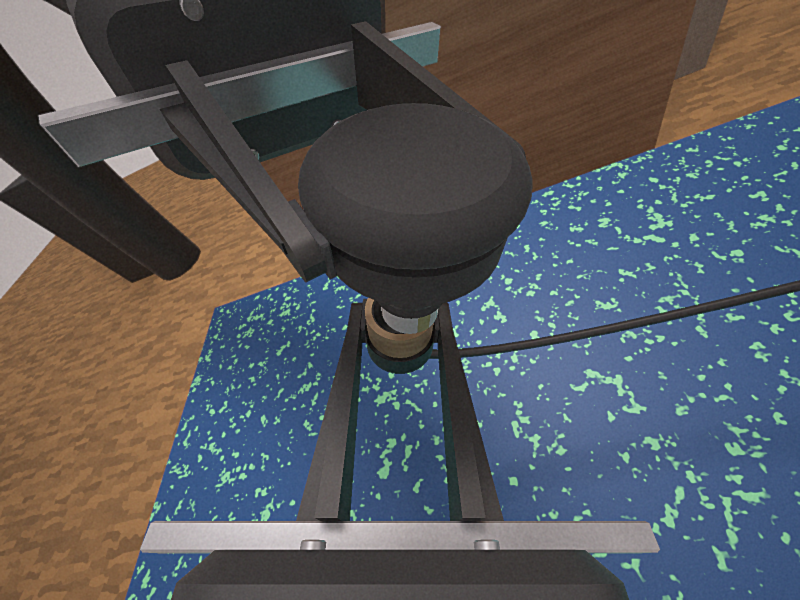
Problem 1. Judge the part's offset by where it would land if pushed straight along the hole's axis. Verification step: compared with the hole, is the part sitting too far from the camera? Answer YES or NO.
NO
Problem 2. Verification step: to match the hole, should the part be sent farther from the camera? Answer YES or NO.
YES
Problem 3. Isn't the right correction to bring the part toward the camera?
No
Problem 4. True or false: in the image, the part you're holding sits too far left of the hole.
False
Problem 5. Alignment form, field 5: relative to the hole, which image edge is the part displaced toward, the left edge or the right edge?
Right edge
